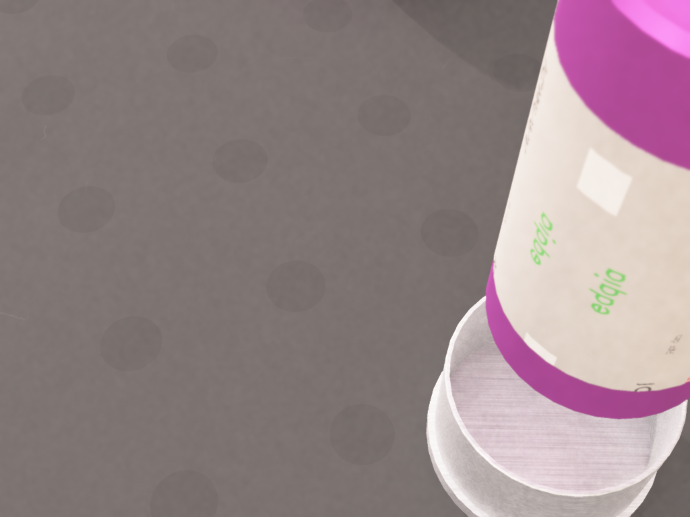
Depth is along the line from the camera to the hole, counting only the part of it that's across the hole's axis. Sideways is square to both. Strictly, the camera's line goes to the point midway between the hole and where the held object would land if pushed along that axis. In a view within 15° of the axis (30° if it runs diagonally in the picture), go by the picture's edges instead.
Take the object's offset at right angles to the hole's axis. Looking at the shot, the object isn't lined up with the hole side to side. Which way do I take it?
Left

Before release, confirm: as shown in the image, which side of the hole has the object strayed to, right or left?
Right

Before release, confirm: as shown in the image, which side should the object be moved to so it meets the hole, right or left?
Left

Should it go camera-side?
Yes.

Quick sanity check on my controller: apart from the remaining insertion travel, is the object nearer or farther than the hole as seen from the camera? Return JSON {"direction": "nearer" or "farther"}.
{"direction": "farther"}
